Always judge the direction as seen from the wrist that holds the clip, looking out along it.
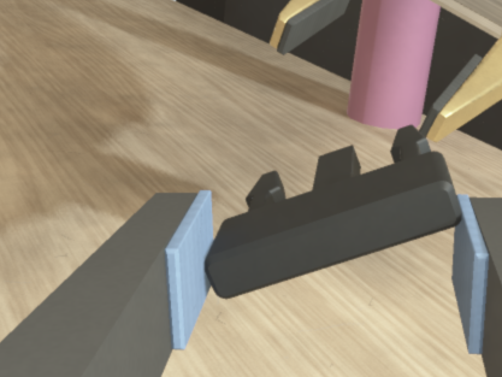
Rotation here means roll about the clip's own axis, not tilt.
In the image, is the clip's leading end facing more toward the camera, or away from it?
away
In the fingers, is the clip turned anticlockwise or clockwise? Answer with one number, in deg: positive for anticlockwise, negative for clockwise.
+20.2
